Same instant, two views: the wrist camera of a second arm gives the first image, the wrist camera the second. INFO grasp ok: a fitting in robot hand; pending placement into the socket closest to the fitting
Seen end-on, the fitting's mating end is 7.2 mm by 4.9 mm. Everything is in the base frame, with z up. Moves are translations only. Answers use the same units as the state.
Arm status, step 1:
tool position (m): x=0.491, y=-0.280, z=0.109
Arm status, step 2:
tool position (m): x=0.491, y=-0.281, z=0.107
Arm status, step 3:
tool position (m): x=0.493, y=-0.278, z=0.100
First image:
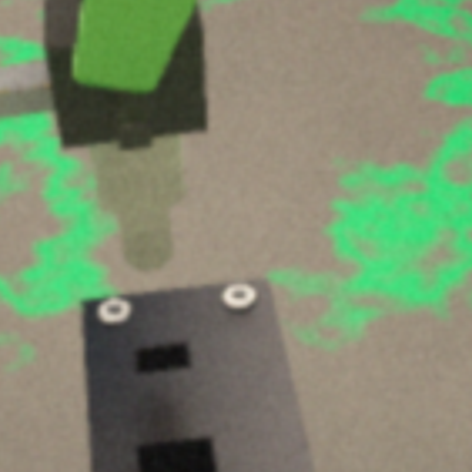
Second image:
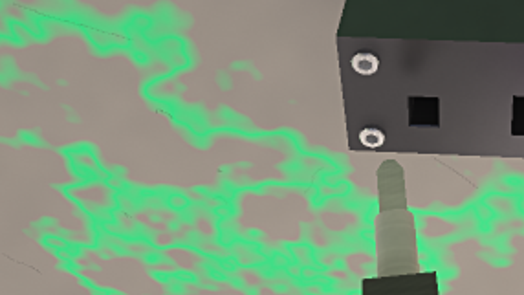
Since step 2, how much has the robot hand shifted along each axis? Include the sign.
x=0.002, y=0.003, z=-0.007
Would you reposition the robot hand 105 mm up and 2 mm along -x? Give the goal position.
x=0.491, y=-0.278, z=0.205
